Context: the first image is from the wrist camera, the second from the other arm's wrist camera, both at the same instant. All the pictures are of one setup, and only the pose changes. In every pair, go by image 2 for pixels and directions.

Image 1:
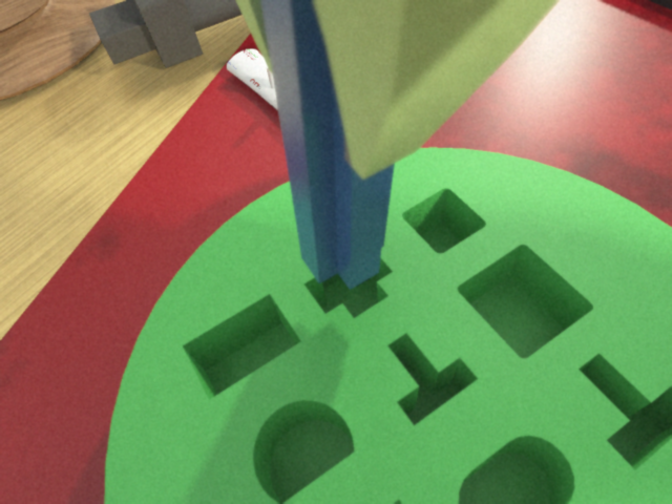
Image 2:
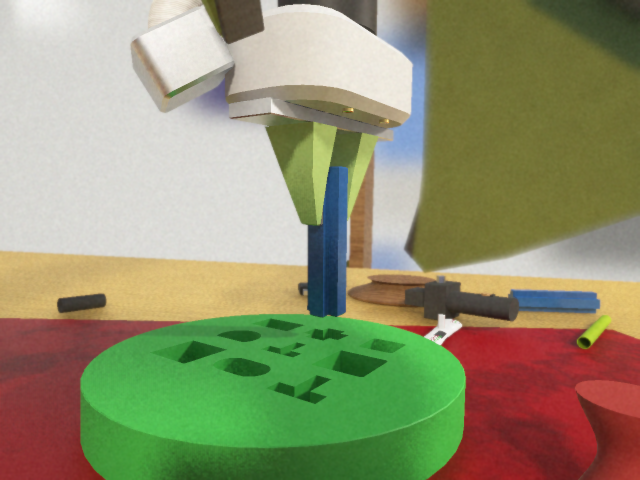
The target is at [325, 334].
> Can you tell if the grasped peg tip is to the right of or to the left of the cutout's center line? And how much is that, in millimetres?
0 mm

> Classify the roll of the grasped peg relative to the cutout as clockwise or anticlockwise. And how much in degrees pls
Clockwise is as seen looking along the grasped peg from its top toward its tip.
0.6° clockwise

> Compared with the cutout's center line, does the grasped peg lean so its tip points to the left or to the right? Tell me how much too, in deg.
0.8° right

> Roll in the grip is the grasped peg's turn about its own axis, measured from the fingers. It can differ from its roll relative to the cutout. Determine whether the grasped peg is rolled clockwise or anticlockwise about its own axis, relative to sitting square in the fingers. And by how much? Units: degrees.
0.0°

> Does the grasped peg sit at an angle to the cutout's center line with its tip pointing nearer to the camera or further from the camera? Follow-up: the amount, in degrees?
5.1° further

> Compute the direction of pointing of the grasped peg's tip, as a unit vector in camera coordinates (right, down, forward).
[-0.01, 0.99, 0.13]

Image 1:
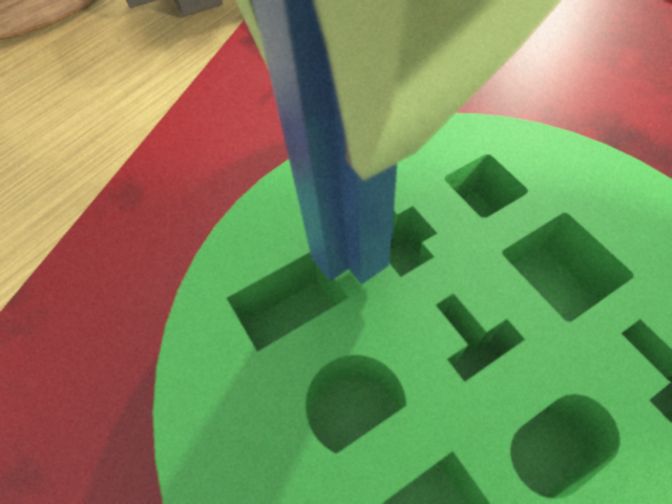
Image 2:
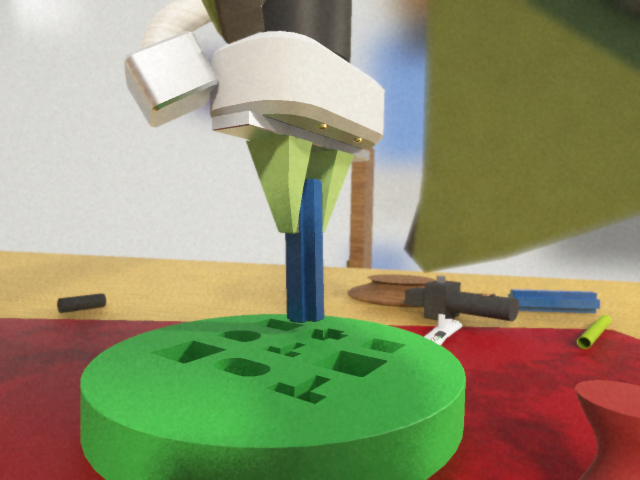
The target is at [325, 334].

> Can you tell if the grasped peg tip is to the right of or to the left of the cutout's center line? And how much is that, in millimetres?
11 mm left

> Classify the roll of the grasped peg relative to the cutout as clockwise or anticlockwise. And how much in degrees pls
3.6° anticlockwise

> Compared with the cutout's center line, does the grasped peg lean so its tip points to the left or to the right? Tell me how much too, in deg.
2.3° right

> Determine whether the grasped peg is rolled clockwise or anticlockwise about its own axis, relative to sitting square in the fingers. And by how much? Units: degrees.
3.6° anticlockwise

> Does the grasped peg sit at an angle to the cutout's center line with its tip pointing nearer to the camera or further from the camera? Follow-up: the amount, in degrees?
1.9° nearer

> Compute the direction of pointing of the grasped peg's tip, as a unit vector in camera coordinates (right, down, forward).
[0.02, 1.00, 0.01]
